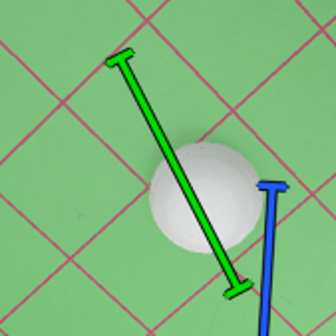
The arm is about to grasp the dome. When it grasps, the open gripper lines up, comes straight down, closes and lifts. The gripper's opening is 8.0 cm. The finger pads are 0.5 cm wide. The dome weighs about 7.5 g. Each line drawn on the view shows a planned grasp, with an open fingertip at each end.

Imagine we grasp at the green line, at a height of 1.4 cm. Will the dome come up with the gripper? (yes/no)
no
